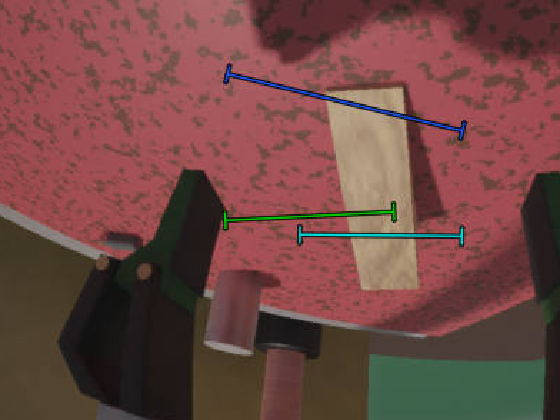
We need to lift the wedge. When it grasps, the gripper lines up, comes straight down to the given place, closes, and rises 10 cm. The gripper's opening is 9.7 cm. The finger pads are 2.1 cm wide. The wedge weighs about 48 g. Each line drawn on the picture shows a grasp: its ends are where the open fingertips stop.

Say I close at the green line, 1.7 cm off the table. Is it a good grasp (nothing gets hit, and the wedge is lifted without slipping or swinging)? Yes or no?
No
